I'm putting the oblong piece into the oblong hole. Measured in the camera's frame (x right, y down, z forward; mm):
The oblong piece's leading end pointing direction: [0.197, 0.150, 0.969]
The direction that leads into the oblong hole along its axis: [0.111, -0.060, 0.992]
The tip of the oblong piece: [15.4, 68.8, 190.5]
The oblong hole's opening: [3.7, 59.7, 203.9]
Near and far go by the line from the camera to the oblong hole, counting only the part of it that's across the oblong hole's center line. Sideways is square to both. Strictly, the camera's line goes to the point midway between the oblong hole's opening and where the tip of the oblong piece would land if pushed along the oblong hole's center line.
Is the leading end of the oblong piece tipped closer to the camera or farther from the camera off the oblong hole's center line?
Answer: farther

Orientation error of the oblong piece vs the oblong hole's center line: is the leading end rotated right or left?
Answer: right

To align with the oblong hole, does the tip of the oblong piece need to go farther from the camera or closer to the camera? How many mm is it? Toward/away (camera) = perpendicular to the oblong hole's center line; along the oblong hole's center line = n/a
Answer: 6.1 mm closer

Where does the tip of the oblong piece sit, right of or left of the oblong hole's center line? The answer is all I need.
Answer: right
